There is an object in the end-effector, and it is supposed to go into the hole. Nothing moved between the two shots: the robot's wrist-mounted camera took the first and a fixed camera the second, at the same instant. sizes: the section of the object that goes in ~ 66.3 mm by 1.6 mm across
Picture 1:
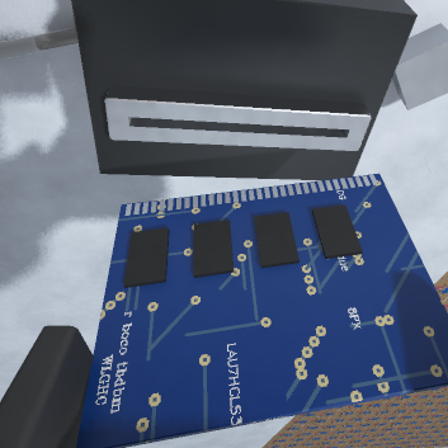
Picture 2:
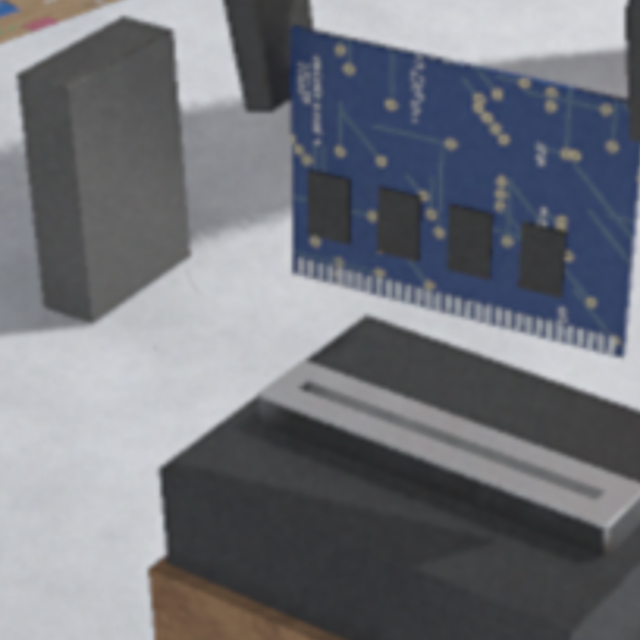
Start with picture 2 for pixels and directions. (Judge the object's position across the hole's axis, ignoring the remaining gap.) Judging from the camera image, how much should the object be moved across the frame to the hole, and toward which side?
1.6 mm toward the left
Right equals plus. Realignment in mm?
-1.6 mm
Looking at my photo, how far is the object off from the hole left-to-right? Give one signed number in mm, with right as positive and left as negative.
+1.6 mm
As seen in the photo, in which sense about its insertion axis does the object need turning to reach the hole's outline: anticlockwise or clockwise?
clockwise
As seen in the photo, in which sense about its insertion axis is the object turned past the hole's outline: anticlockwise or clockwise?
anticlockwise
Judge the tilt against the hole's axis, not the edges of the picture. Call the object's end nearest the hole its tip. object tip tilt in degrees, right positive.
-2
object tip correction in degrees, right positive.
2
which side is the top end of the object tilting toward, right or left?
right
